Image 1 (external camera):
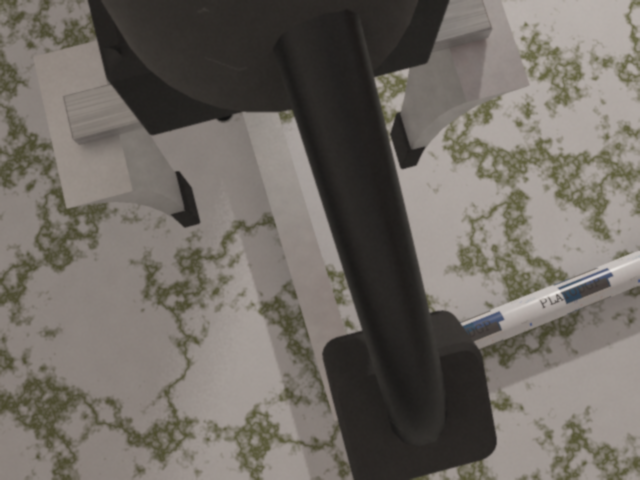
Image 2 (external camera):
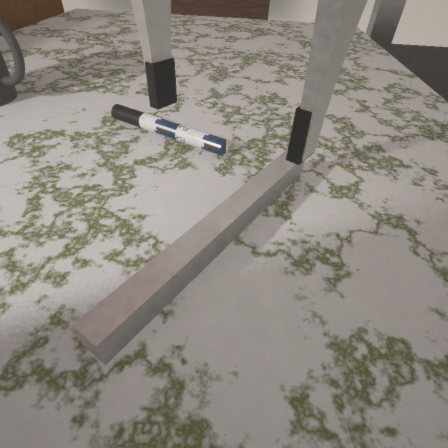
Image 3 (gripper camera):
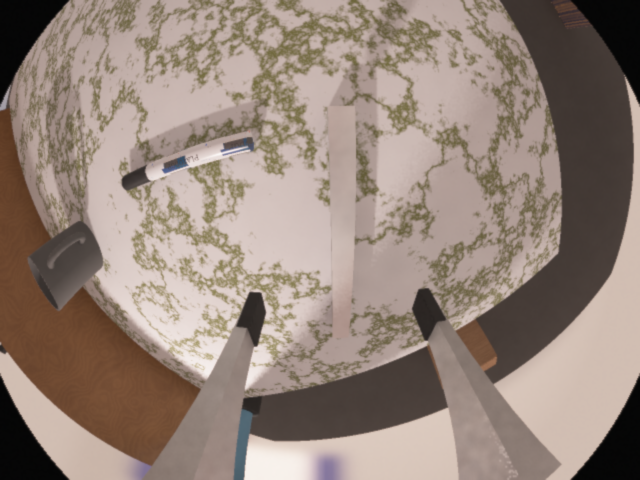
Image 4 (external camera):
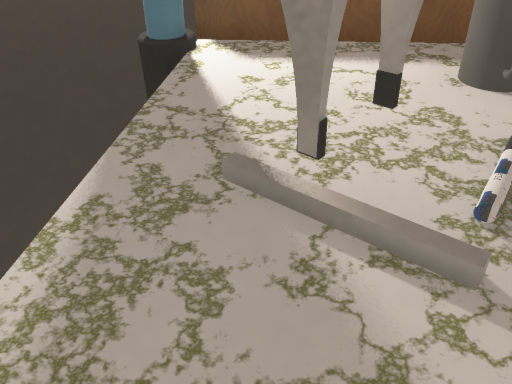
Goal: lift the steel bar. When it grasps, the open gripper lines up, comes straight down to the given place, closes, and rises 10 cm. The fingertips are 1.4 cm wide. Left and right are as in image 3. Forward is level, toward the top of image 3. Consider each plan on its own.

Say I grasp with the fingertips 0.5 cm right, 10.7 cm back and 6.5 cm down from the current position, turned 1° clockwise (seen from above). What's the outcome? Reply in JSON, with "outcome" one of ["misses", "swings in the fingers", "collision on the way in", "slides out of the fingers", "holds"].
{"outcome": "swings in the fingers"}

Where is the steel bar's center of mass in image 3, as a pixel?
(342, 247)

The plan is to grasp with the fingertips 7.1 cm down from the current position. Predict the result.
It's held firmly, and lifts cleanly.

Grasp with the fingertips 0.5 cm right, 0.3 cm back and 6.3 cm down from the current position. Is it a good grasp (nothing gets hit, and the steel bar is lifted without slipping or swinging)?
Yes
